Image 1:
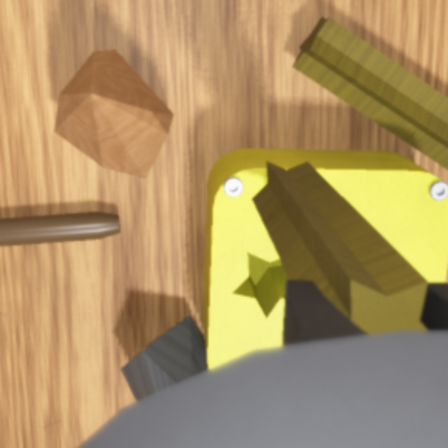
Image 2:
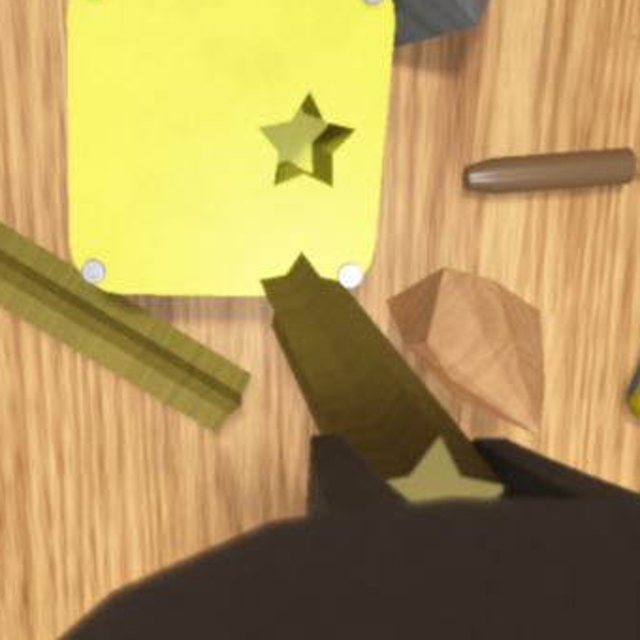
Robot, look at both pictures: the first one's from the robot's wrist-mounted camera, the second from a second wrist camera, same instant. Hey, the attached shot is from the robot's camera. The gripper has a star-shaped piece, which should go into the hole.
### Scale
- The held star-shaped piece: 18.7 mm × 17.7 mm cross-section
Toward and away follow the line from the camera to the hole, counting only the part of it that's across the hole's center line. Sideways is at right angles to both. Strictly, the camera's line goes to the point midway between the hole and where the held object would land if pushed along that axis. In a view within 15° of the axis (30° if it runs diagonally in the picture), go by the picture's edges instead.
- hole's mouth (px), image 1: (268, 282)
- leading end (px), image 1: (285, 188)
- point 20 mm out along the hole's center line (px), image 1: (278, 307)
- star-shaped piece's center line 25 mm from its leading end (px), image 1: (299, 209)
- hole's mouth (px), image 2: (306, 144)
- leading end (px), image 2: (298, 293)
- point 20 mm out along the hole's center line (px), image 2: (321, 153)
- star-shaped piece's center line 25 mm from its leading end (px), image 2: (318, 325)
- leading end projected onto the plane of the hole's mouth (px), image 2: (291, 282)
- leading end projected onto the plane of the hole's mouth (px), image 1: (279, 180)
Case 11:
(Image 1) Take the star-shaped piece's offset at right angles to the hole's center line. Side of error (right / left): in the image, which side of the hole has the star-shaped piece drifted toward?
Right
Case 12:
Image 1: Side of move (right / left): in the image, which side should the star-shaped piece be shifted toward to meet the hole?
Left
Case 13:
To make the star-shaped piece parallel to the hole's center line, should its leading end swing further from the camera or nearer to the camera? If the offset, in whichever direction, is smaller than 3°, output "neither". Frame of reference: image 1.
neither
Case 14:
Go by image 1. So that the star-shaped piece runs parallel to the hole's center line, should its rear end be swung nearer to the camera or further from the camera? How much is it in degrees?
1° further
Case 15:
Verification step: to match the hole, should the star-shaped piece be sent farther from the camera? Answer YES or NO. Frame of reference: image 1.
YES
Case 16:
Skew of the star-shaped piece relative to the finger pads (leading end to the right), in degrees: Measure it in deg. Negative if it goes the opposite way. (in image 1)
1
